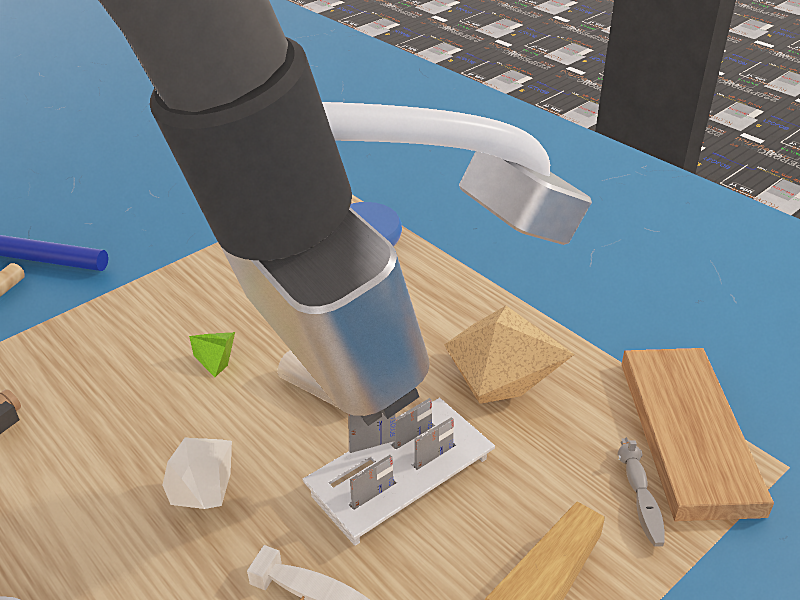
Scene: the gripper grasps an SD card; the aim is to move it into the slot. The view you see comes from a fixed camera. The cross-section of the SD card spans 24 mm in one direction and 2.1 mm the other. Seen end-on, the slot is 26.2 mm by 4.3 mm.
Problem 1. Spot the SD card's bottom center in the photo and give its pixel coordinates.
(371, 446)
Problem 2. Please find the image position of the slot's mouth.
(352, 471)
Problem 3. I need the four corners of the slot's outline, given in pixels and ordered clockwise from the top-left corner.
(328, 482), (370, 456), (375, 461), (333, 487)
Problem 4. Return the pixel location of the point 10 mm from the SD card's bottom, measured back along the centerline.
(371, 432)
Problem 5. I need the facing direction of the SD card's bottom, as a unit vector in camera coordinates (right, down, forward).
[-0.03, 0.80, 0.60]
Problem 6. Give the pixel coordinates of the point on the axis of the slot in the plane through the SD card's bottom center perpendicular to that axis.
(351, 459)
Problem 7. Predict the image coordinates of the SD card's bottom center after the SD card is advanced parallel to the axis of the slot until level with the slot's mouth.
(372, 457)
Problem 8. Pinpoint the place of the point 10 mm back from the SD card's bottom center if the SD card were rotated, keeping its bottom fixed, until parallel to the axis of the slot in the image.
(371, 432)
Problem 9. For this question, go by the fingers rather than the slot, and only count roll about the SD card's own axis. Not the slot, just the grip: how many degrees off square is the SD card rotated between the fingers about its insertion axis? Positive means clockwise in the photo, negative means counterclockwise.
11.7°
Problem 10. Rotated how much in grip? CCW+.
-11.7°
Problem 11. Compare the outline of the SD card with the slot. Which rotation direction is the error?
Clockwise
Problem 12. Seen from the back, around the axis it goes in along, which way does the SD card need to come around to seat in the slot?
Counterclockwise
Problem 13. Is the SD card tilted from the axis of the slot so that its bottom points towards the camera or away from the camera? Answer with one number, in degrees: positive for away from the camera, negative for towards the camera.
-2.2
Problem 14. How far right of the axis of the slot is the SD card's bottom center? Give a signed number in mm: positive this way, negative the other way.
11
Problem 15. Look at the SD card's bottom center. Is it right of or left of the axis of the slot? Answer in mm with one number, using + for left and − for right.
-11
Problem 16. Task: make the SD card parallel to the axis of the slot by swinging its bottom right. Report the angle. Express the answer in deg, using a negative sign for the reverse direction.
2.5
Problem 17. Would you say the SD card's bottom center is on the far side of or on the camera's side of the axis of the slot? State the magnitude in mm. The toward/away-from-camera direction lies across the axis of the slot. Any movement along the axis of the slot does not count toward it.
far side, 8 mm
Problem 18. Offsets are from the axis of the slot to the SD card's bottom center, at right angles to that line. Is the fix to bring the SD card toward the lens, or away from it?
Toward the lens, 8 mm.
